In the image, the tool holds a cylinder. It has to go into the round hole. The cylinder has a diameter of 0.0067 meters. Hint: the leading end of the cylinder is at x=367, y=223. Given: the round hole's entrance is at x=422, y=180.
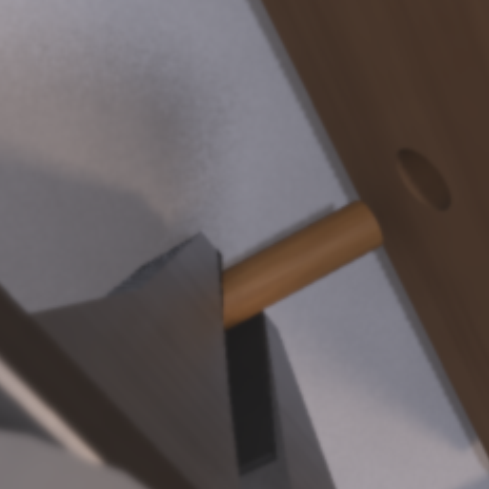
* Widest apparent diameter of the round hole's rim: 76 px
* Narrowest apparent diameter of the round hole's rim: 35 px
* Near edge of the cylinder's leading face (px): x=374, y=217
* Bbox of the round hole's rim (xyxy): [395, 148, 450, 211]
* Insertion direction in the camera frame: [0.78, -0.60, 0.18]
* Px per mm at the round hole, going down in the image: 9.0
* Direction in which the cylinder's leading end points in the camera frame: [0.88, -0.47, 0.12]
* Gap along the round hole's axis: 2.9 mm
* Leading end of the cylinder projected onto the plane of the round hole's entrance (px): x=384, y=210
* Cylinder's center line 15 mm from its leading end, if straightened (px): x=276, y=295

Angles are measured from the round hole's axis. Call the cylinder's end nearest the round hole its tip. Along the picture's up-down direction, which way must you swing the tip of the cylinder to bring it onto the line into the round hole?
Upward

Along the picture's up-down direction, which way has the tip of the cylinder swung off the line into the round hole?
Downward

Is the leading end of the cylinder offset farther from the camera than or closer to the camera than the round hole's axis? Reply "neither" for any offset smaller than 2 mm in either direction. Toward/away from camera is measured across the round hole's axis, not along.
Farther

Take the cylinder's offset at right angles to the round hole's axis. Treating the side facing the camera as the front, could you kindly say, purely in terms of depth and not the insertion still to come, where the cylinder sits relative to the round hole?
Behind it

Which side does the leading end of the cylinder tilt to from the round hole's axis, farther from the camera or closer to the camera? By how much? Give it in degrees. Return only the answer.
Closer, 3°

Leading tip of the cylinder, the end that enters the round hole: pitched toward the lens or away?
Toward the lens
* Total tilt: 10°
